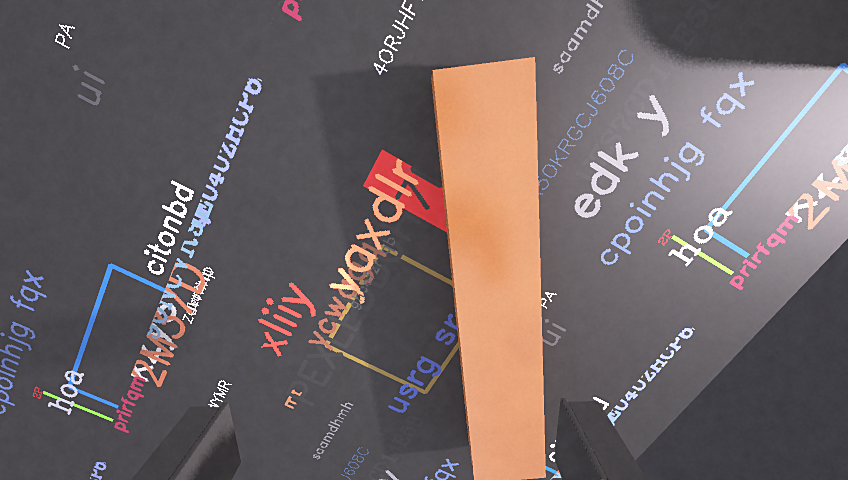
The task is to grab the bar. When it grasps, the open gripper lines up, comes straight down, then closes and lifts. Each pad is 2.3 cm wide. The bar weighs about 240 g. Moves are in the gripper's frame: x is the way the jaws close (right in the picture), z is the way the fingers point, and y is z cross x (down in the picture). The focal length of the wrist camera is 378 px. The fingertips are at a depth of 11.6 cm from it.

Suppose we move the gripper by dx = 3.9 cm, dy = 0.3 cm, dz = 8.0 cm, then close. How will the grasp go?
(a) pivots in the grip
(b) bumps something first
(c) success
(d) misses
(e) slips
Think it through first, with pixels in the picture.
Open fingertips: (386, 312) and (580, 309)
Their height above the table: 1.7 cm
Way in: clear.
The fingers overlap it by 1.5 cm from their tips.
Width at the pads: 4.0 cm
Once gripped, the pads press on it head-on.
Weight: about 240 g
Center of mass: (493, 295), 0.8 cm horizontally from the middle of where it's gripped
The pads can hold that.
Answer: c
